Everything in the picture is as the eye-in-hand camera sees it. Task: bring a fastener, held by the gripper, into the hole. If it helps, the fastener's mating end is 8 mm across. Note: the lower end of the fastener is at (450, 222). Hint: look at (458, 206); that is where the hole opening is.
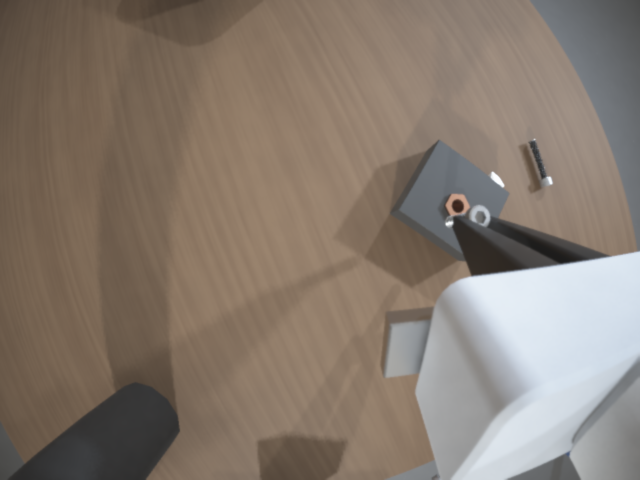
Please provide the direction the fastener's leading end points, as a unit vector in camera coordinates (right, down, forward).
[0.05, 0.00, 1.00]
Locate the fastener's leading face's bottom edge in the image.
(452, 228)
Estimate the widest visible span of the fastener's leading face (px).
12
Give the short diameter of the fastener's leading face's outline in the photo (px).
11
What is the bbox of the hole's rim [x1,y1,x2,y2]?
[451, 198, 464, 213]
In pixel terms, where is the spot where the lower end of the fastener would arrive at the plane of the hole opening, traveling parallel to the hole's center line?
(445, 222)
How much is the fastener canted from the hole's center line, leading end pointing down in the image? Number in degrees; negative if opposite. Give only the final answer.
0.3
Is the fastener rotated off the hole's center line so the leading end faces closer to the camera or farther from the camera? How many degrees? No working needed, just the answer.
1.8 deg farther
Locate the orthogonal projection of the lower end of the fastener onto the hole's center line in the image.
(463, 204)
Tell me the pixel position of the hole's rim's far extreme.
(464, 204)
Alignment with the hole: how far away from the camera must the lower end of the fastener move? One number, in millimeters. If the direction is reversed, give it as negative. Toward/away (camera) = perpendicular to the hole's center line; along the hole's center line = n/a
11.4
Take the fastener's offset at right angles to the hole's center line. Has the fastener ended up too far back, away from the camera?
No
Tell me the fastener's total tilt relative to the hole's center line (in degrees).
1.8
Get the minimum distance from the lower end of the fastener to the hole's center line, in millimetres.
14.6
